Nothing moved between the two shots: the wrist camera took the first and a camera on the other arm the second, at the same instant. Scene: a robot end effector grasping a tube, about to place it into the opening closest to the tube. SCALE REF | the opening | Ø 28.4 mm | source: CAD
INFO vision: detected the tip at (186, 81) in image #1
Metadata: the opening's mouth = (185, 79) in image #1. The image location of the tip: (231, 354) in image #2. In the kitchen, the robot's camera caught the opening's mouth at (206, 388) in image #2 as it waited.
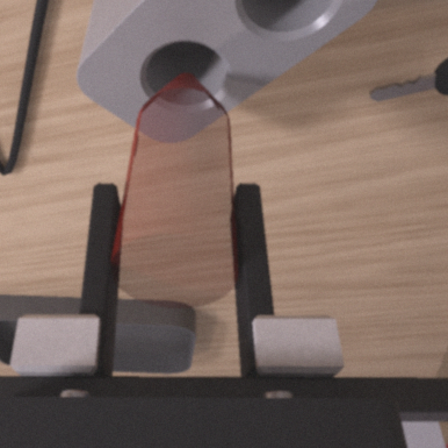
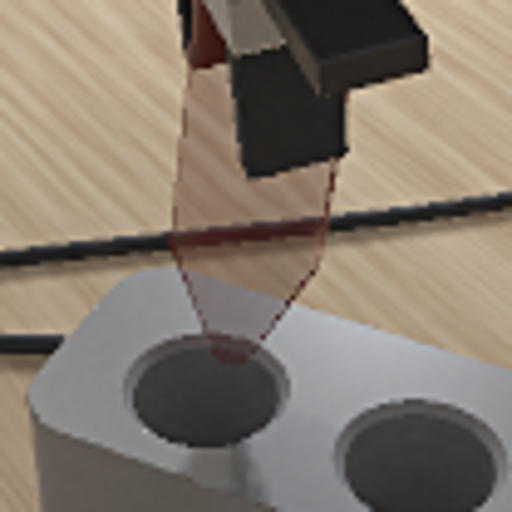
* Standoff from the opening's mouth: 7.6 mm
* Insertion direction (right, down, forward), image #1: [0.03, -0.78, 0.63]
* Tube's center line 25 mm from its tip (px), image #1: (183, 128)
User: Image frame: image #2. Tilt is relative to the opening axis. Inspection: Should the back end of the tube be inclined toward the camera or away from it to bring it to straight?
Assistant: The back end should be inclined 4° toward the camera.
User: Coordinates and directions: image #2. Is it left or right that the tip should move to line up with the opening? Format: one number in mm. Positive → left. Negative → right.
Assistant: +4.9
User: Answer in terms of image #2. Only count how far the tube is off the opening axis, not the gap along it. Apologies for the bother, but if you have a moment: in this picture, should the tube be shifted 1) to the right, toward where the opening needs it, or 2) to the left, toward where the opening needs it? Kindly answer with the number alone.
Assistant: 2
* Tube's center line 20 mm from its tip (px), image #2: (243, 269)
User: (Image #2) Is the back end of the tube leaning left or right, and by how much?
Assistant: Right, 7°
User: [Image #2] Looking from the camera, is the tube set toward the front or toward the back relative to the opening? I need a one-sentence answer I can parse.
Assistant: It is set toward the back.
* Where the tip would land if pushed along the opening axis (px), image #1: (186, 67)
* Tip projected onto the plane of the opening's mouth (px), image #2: (231, 383)
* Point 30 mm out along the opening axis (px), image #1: (184, 141)
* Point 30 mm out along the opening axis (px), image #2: (203, 267)
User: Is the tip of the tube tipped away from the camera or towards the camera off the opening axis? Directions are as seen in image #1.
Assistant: Away
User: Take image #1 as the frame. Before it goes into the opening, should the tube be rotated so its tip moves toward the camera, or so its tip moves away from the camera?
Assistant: It should be rotated so its tip moves toward the camera.
